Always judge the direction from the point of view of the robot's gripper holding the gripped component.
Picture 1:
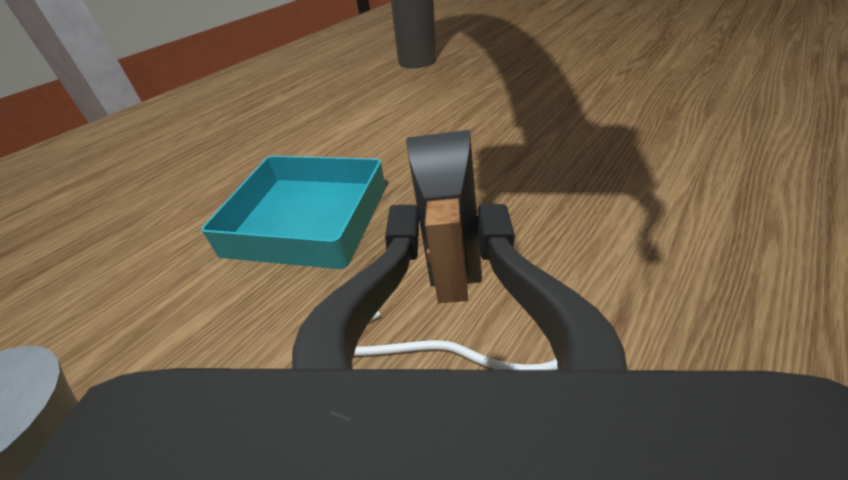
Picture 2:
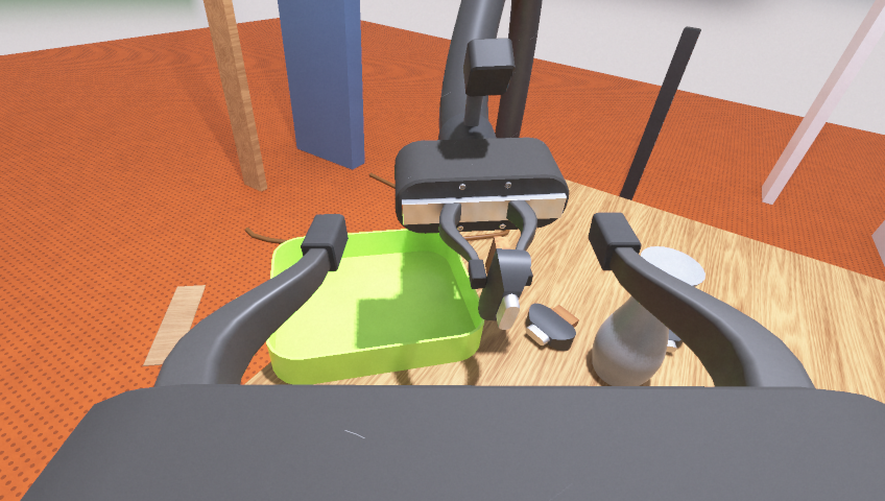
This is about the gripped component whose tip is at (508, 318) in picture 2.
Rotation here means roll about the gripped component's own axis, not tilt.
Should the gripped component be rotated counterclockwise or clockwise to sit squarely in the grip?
Clockwise
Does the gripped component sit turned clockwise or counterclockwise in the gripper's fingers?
Counterclockwise
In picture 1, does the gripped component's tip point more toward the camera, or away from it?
Away
